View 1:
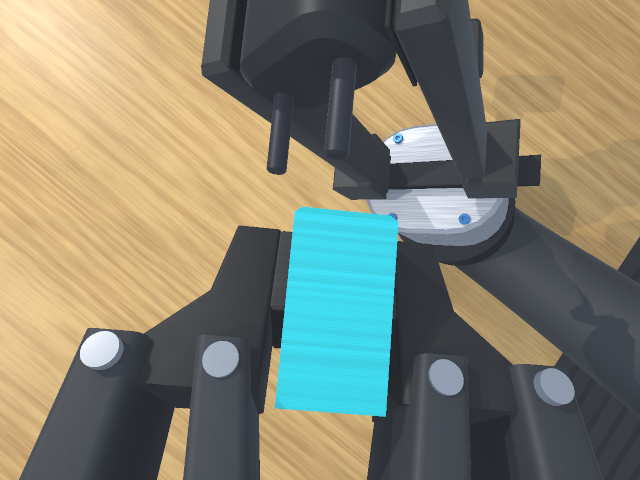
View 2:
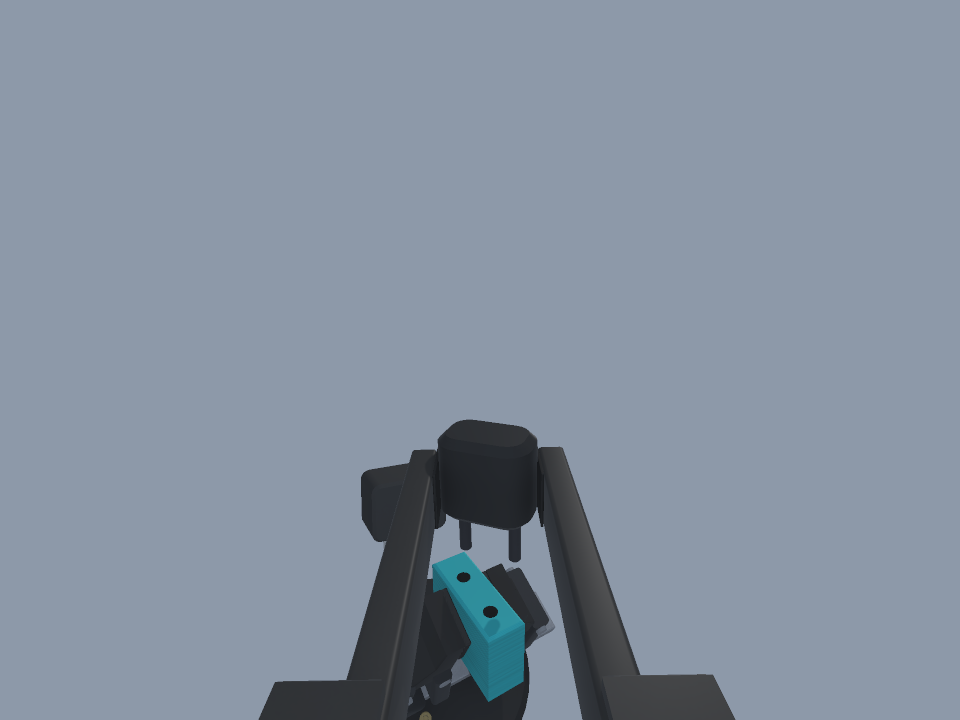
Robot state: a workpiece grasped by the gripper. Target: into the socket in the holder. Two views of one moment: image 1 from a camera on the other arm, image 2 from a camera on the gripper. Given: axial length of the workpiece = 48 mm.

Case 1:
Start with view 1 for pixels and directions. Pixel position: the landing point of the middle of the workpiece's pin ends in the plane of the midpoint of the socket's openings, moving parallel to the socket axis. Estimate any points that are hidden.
x=297, y=226

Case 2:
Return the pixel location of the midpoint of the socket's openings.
x=334, y=232

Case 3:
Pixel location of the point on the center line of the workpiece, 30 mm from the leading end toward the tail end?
x=317, y=21

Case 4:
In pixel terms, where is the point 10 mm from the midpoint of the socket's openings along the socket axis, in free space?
x=338, y=184

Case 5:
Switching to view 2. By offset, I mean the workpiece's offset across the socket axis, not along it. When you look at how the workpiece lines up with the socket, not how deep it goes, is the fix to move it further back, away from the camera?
No

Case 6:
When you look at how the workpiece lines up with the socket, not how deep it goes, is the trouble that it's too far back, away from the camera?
Yes

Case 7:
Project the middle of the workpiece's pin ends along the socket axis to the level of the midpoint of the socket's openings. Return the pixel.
x=489, y=580

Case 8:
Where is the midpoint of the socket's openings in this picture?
x=476, y=593

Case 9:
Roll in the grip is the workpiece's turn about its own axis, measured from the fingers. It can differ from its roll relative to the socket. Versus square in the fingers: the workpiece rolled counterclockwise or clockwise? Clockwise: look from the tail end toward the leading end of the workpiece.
clockwise

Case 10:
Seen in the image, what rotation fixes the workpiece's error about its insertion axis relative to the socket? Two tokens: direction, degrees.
clockwise 37

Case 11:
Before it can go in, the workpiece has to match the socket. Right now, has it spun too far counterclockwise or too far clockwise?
counterclockwise

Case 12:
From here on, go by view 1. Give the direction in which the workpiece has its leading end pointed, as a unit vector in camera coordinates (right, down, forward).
[-0.09, 0.99, -0.09]

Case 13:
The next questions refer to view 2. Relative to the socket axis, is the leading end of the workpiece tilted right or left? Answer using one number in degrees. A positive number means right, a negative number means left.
1

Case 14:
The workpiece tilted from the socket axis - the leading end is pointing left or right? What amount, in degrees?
right, 1°

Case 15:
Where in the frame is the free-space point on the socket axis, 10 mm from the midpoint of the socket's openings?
x=476, y=571

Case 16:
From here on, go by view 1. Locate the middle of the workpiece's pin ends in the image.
x=303, y=165

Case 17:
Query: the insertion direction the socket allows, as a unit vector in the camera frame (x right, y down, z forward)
[-0.09, 0.99, -0.12]

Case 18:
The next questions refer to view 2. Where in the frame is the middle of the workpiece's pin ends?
x=489, y=553

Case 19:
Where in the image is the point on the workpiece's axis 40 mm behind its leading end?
x=487, y=454

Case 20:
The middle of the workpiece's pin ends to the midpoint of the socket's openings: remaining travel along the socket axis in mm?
12 mm

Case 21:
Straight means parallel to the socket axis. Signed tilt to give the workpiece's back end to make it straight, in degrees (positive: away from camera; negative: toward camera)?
-2°

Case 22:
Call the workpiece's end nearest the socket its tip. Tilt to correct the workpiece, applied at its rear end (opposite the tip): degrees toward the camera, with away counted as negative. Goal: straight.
2°
